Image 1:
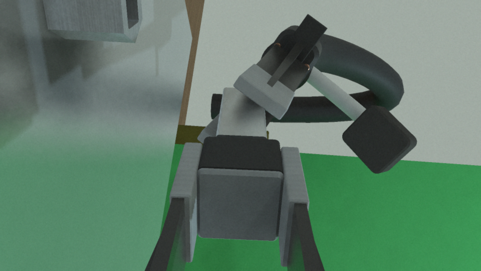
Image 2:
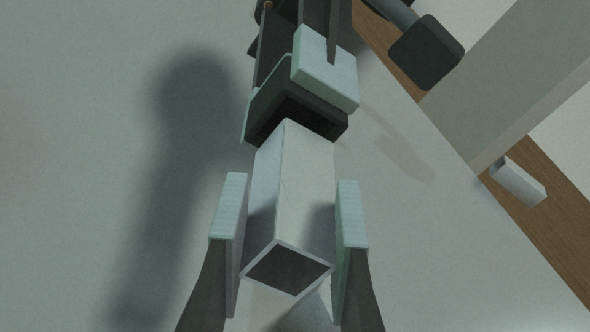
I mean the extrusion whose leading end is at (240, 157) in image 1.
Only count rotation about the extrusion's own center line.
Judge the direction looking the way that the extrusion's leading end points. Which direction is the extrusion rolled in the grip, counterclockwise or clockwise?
clockwise

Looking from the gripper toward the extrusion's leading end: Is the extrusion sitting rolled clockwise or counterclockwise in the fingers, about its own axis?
clockwise

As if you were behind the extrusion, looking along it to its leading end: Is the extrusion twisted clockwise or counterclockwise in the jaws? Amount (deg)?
clockwise, 31 degrees
